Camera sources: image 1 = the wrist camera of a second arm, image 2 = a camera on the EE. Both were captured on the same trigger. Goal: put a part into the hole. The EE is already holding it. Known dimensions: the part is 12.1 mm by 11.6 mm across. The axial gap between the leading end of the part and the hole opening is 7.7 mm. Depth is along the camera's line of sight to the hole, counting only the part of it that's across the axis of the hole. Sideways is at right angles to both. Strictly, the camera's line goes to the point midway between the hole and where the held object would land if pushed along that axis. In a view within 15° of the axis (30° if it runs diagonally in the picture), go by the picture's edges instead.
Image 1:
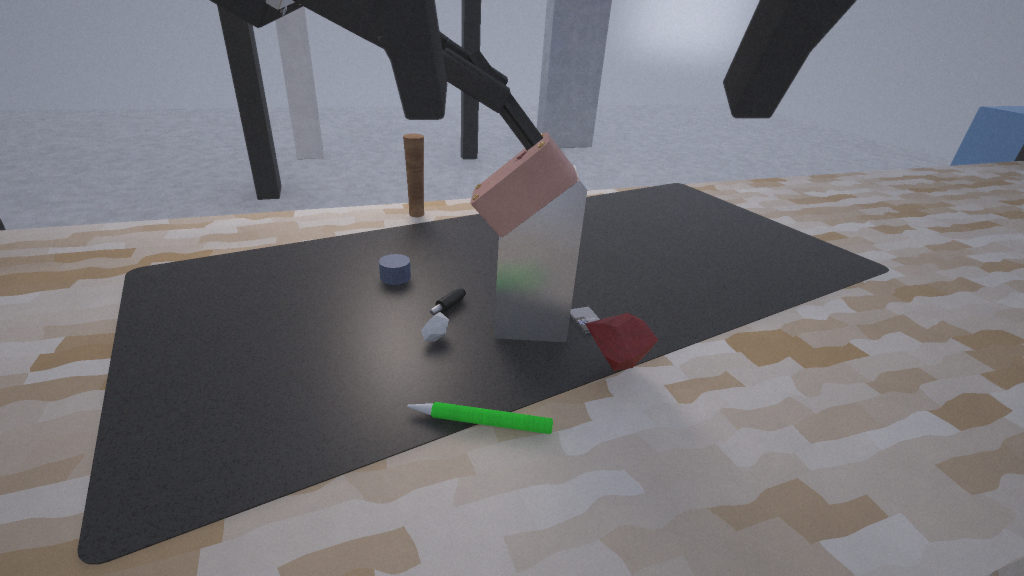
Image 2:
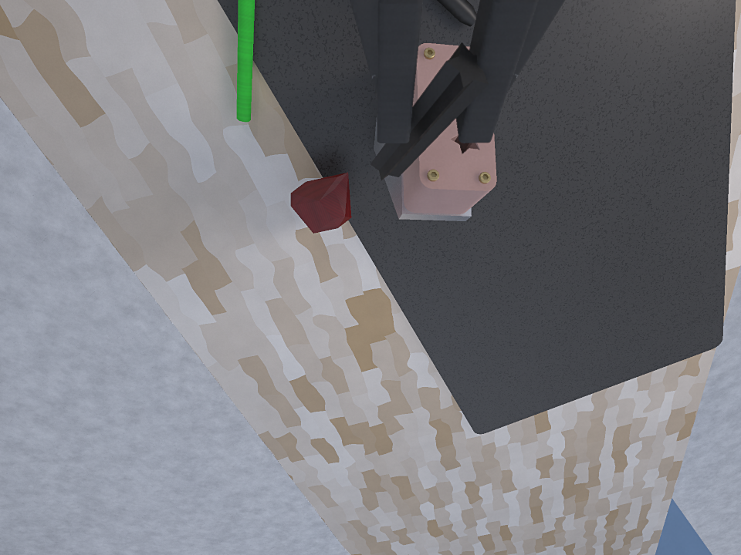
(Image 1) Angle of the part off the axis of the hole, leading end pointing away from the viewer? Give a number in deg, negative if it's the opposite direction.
-10
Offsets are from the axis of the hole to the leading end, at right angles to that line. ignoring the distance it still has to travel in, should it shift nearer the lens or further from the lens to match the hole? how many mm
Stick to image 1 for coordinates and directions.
further from the lens, 37.9 mm
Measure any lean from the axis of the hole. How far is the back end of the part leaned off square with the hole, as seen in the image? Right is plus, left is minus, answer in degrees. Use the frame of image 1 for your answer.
2°
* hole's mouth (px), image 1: (521,156)
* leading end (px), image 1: (535,144)
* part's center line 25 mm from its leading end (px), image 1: (509,108)
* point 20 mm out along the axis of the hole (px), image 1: (502,132)
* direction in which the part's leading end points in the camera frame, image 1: [0.62, 0.76, 0.21]
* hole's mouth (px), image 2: (466,139)
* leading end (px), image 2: (386,166)
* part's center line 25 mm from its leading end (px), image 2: (411,135)
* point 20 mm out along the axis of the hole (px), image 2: (485,113)
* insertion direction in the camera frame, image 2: [-0.13, 0.15, 0.98]
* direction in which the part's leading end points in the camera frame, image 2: [-0.30, 0.14, 0.94]
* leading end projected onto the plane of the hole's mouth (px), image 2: (382,174)
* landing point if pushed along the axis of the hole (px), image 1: (543,154)
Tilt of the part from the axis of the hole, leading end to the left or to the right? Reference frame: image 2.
left
